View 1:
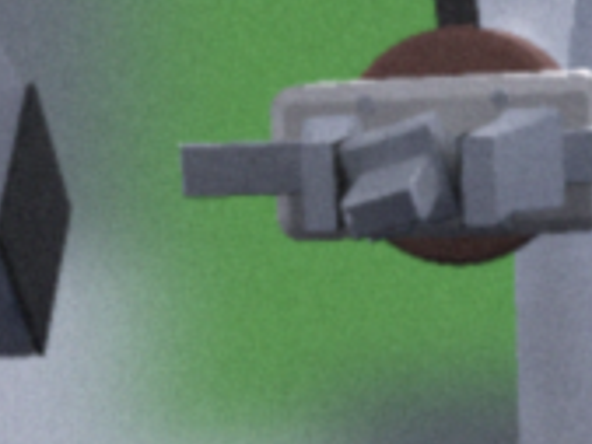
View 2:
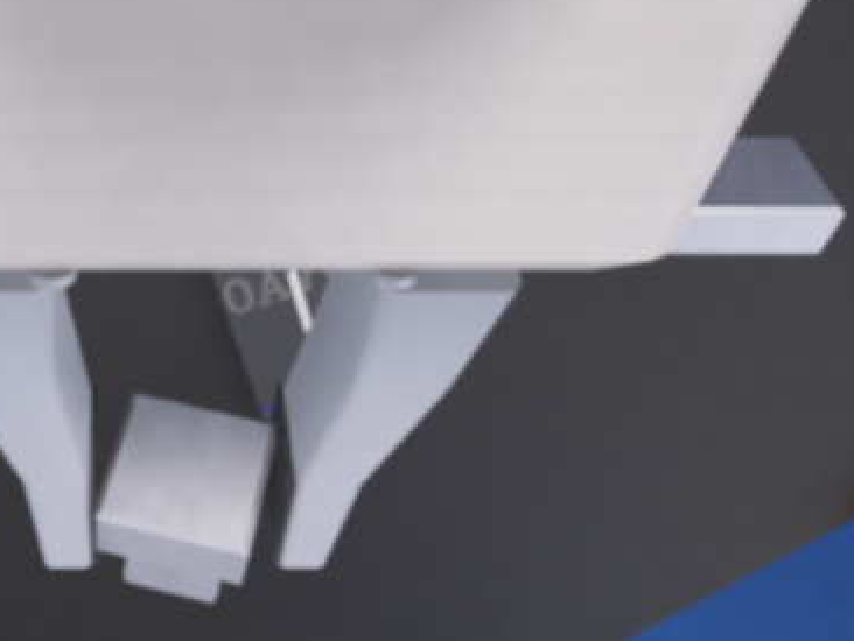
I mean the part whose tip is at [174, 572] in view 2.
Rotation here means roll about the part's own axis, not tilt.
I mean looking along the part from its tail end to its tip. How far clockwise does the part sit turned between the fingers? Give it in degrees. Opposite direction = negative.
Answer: 15
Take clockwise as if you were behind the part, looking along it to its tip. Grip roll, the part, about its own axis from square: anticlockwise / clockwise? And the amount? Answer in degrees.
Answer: clockwise, 15 degrees
